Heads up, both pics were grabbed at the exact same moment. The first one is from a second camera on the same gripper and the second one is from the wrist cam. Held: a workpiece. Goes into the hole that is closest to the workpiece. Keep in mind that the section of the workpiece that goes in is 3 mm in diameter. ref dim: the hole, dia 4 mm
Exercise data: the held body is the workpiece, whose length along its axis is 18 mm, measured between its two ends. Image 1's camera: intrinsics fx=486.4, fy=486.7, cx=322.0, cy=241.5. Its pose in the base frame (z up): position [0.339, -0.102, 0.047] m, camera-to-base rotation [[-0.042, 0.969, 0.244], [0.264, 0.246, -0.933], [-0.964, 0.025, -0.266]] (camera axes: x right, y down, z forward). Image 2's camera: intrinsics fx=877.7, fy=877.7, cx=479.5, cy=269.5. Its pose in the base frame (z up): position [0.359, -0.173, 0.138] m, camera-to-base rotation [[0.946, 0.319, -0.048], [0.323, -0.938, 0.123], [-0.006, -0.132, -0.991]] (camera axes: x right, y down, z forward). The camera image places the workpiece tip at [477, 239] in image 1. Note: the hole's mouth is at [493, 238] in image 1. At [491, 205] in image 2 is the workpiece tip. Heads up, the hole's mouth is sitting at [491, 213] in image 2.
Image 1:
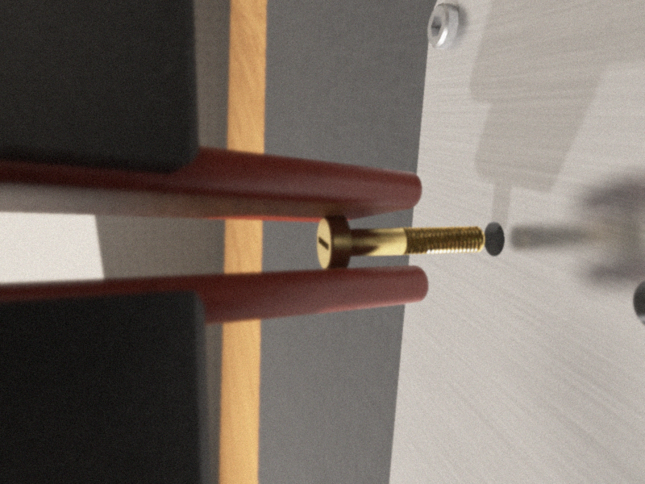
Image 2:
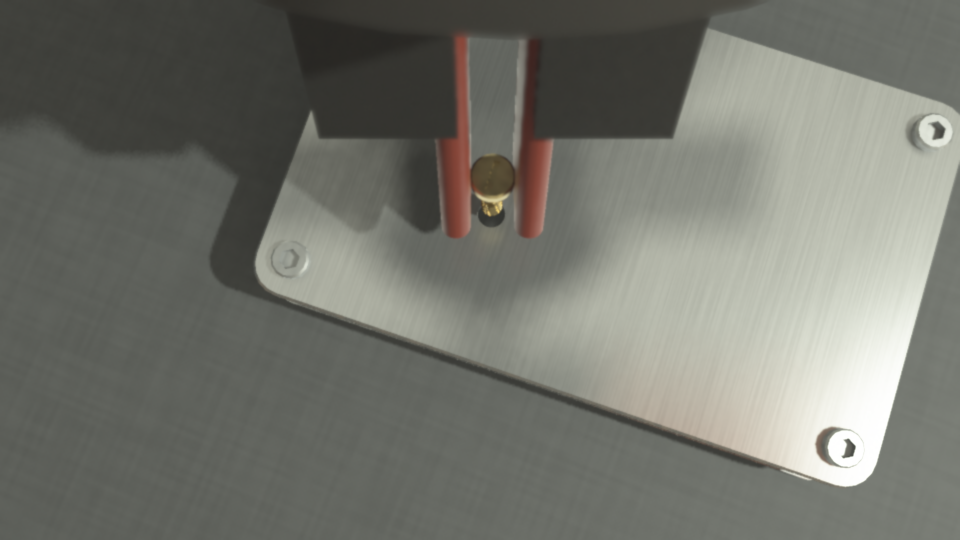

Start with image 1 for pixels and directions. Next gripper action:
Move the workpiece 0.7 mm further from the camera. Then push it straight in.
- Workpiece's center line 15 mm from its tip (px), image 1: [350, 242]
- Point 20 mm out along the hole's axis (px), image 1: [325, 243]
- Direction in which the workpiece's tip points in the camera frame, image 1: [0.96, -0.03, 0.27]
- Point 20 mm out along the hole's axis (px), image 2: [492, 181]
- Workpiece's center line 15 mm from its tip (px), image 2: [492, 181]
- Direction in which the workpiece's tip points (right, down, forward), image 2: [0.01, 0.13, 0.99]
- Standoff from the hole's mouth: 2.5 mm
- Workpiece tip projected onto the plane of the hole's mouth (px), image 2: [491, 209]
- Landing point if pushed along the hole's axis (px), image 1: [497, 238]
